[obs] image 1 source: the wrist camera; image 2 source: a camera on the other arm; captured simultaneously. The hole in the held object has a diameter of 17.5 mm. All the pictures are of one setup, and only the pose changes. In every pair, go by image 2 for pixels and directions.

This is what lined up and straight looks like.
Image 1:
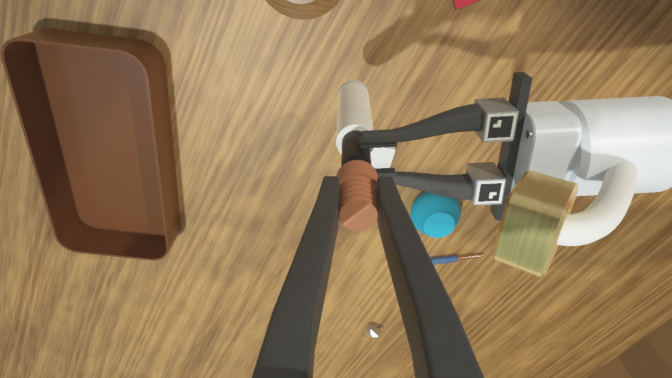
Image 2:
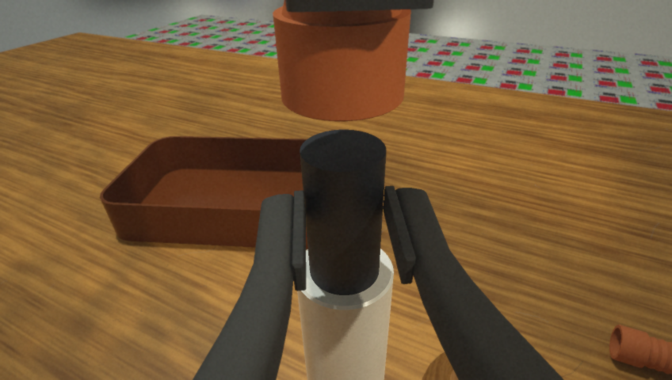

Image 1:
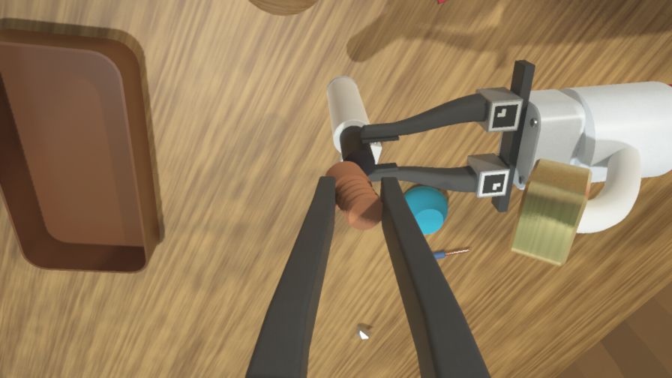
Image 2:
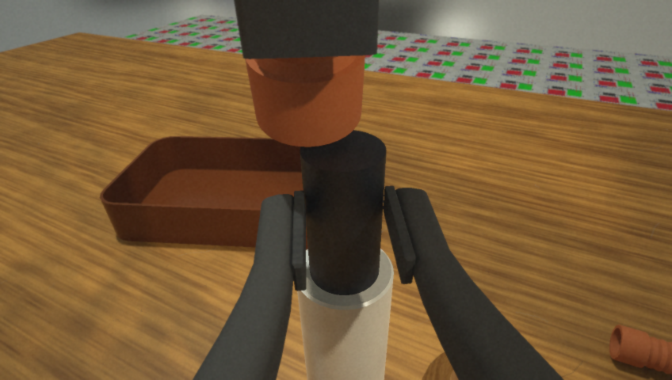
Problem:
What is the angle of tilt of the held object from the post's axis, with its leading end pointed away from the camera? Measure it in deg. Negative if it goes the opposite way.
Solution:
+14
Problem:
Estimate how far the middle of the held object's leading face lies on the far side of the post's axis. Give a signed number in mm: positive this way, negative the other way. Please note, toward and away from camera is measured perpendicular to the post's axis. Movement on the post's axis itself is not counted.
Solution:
+9.2
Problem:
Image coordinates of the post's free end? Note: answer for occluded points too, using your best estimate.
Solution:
[343, 148]
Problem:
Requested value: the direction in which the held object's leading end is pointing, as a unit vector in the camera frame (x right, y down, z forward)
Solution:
[0.00, 0.66, 0.75]

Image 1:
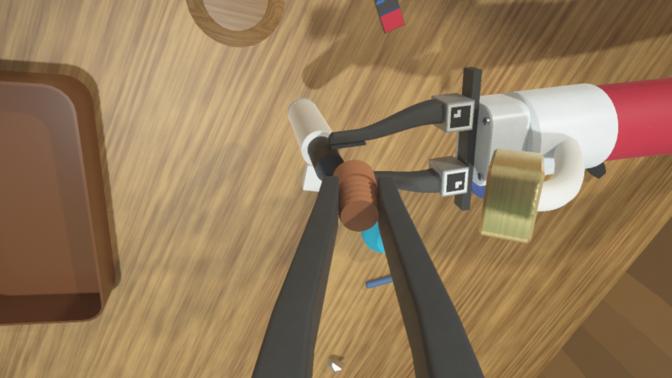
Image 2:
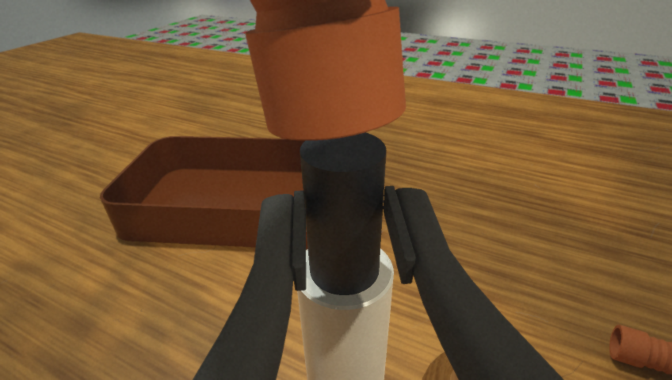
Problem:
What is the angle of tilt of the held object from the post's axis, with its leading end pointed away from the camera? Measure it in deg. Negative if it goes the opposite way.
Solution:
-8
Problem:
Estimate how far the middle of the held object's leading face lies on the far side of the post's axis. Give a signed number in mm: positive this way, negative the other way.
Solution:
-10.2
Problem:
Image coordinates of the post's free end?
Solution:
[343, 148]
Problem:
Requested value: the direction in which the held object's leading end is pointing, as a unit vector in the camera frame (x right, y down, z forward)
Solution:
[0.15, 0.89, 0.44]

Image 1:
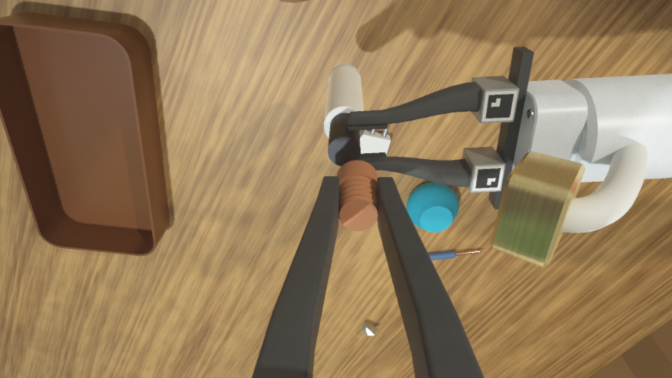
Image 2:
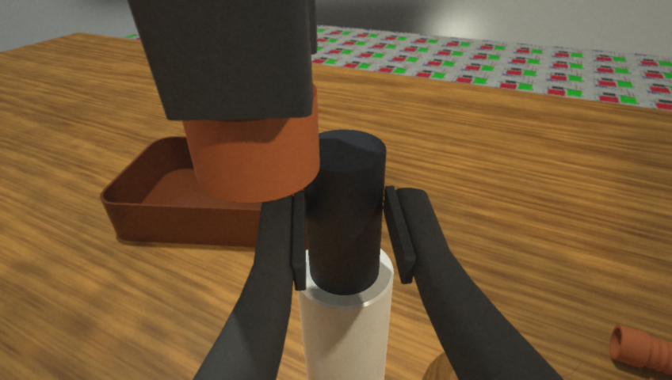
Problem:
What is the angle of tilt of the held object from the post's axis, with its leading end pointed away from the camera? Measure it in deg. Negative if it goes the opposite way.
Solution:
0
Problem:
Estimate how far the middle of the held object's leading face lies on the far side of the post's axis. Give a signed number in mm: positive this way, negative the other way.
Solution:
-5.4
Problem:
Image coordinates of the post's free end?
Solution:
[343, 148]
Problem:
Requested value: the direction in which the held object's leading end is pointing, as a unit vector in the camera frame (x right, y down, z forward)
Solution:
[0.01, 0.82, 0.57]
